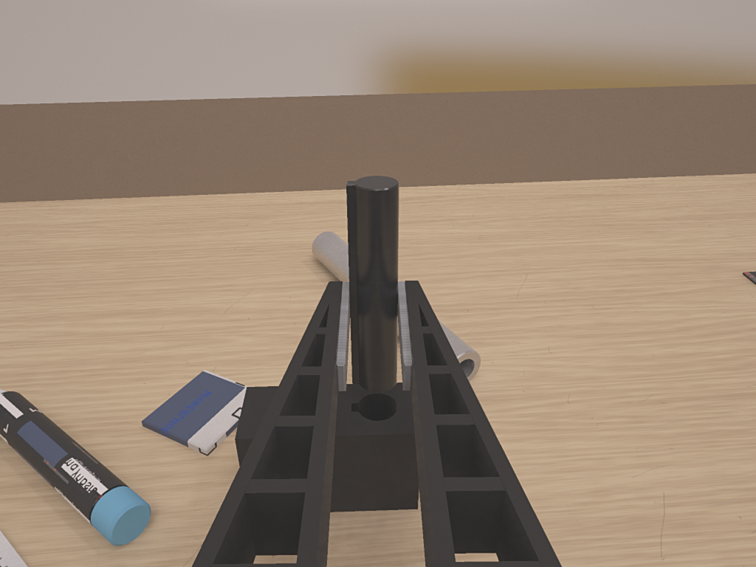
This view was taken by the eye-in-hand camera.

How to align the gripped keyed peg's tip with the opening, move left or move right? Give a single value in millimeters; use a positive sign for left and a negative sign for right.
0.1
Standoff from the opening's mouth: 9.9 mm
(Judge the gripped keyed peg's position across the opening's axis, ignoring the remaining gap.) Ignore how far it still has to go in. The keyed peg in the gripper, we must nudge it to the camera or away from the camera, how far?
To the camera, 1.3 mm.
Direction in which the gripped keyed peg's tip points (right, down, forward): [0.01, 0.89, 0.45]
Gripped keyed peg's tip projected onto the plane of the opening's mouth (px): [377, 404]
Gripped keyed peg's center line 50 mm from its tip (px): [376, 241]
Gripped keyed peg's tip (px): [377, 381]
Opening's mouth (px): [377, 406]
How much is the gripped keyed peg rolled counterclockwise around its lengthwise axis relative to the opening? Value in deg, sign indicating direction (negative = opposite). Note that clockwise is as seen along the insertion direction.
-2
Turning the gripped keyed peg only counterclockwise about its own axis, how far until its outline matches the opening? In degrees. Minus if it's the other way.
2
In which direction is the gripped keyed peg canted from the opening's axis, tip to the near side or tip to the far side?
Near side
